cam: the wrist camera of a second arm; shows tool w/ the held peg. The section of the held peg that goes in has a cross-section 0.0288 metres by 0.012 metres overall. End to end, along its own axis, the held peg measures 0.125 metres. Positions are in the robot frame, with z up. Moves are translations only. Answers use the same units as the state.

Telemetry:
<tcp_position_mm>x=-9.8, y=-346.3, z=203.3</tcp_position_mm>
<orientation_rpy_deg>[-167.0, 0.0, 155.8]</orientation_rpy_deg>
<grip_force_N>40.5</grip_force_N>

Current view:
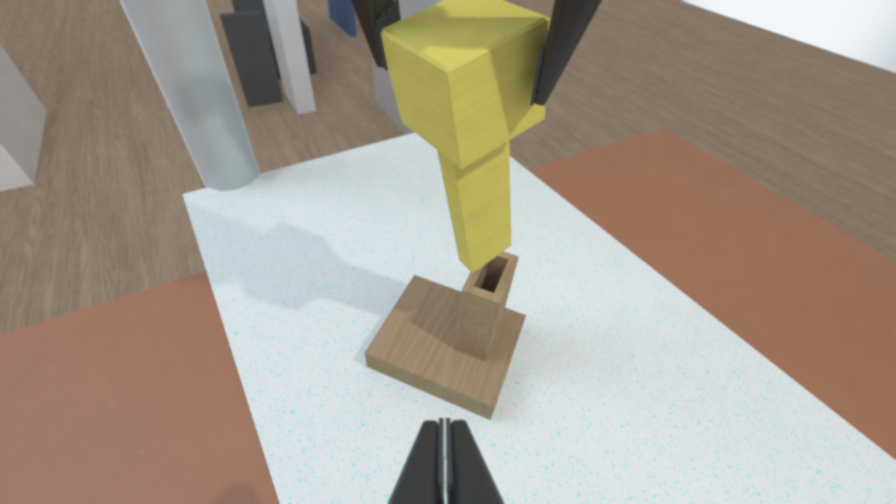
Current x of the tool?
-9.8

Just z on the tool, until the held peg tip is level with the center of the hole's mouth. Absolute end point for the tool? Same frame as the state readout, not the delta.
x=-9.8, y=-346.3, z=189.2

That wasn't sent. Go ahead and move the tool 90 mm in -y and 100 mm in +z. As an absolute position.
x=-9.8, y=-436.3, z=303.3
